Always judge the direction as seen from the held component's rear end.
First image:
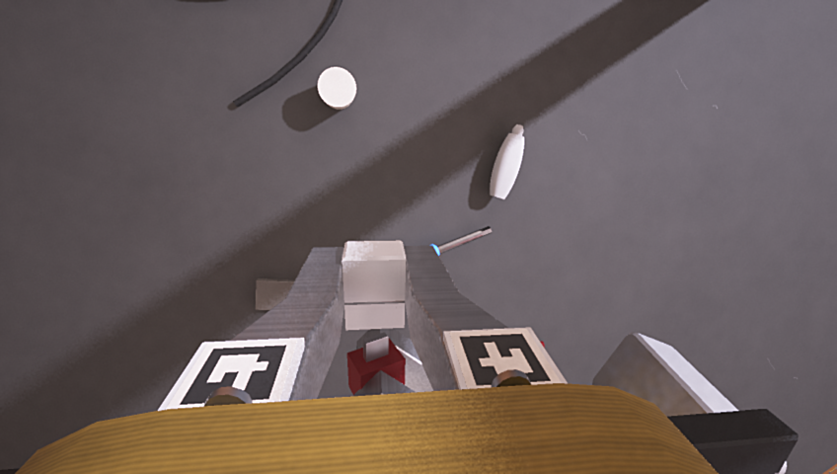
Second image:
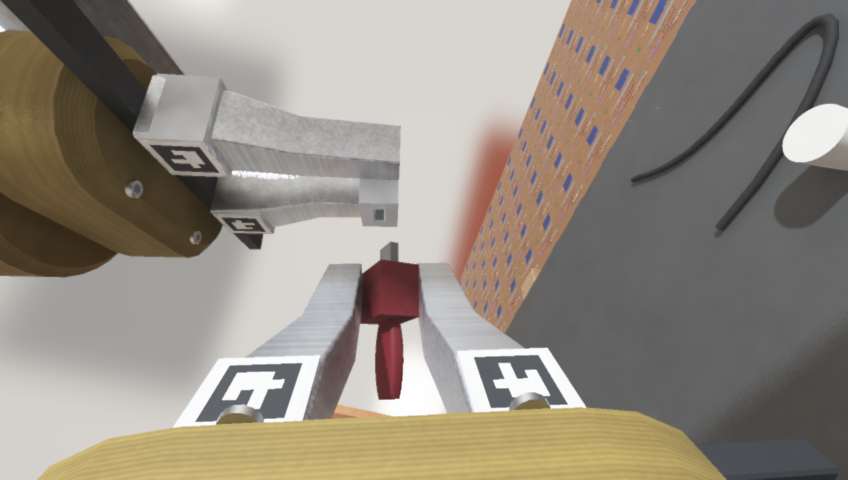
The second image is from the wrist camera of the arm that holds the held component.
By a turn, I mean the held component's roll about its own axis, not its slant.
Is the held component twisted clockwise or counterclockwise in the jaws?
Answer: Clockwise

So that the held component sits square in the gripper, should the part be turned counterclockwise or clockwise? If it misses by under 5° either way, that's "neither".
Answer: Counterclockwise

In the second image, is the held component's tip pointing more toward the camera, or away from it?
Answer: Away
